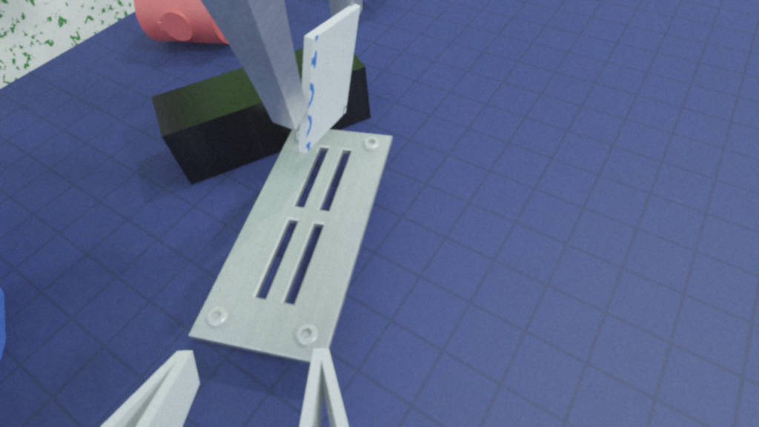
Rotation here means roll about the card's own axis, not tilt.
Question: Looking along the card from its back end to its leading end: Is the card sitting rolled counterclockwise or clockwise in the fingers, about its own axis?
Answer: clockwise
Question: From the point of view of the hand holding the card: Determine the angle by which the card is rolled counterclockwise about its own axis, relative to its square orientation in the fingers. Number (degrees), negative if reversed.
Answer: -3.3
